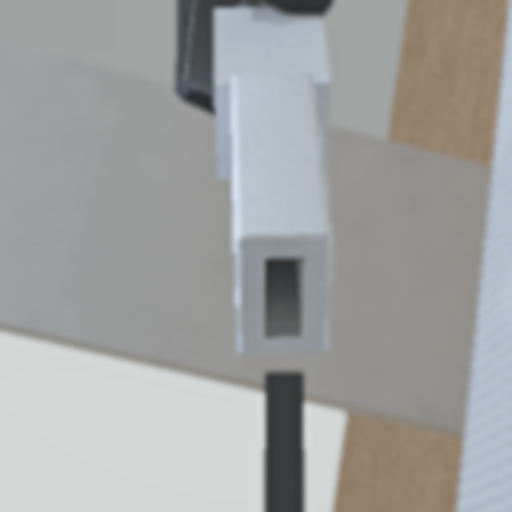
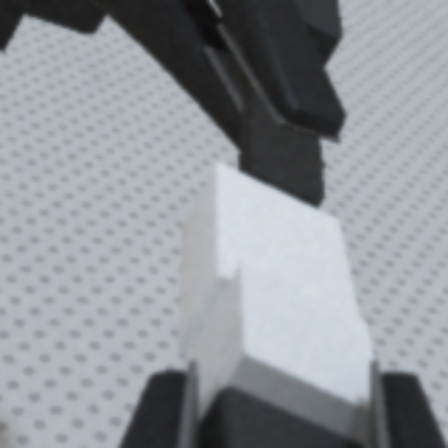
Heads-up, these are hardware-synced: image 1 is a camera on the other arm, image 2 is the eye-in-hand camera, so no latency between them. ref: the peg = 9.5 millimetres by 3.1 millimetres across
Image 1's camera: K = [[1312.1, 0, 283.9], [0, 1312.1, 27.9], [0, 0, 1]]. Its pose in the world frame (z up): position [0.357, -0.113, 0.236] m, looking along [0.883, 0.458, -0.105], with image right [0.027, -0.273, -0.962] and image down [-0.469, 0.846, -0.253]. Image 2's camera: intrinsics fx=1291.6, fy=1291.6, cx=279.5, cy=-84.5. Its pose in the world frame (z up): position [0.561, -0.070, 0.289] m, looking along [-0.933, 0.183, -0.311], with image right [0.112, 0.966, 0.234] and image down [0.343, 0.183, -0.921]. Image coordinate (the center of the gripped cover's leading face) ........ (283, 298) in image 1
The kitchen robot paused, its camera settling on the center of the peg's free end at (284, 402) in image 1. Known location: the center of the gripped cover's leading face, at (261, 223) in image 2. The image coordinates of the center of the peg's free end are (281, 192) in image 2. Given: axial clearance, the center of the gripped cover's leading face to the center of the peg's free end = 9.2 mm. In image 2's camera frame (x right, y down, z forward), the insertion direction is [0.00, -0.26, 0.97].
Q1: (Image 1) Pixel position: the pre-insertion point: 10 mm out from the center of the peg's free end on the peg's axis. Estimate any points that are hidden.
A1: (284, 309)

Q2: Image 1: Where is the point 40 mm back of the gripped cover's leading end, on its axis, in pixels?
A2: (266, 36)

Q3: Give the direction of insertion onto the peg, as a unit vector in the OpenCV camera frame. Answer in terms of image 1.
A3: [0.00, 0.59, -0.81]

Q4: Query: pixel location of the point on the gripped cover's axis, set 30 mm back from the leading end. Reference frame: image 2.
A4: (275, 393)

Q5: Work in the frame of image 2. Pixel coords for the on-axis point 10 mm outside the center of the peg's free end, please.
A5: (281, 237)

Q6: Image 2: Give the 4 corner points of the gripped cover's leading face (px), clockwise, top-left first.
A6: (217, 160), (341, 220), (304, 283), (180, 225)

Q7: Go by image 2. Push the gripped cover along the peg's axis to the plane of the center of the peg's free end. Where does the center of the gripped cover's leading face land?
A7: (262, 182)

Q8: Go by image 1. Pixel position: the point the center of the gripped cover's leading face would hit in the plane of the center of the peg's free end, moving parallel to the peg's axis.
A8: (283, 383)

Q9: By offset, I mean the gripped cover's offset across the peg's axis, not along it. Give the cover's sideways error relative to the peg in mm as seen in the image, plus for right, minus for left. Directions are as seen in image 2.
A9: -2.1 mm

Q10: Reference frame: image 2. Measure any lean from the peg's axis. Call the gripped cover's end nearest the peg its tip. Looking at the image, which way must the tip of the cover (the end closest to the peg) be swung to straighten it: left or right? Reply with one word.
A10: right

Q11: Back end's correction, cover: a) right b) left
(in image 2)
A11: b

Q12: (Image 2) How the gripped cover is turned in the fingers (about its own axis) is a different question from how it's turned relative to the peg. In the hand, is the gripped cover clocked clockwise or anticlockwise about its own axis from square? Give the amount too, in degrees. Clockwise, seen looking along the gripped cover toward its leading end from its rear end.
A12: clockwise, 28°

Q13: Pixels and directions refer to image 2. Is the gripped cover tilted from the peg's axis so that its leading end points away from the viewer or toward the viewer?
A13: away

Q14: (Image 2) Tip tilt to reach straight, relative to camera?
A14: 2° toward the camera.

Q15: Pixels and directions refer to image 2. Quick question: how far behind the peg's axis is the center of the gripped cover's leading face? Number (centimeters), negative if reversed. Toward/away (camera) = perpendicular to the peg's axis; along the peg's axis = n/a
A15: -0.12

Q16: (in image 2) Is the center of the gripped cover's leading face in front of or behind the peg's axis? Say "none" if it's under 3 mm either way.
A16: none
